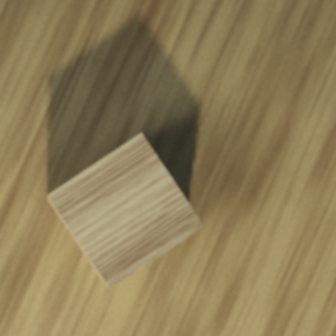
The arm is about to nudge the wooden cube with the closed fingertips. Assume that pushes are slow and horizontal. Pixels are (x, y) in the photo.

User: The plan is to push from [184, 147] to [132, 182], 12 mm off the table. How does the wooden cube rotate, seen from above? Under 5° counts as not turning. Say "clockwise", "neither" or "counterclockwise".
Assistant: counterclockwise
